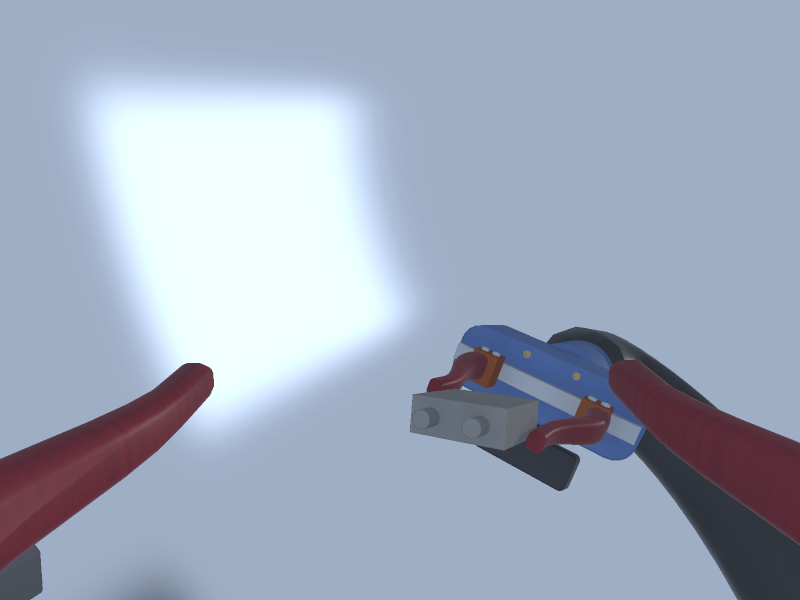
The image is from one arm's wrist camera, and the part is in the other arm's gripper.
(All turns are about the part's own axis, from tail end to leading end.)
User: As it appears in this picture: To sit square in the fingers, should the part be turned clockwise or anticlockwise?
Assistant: Clockwise
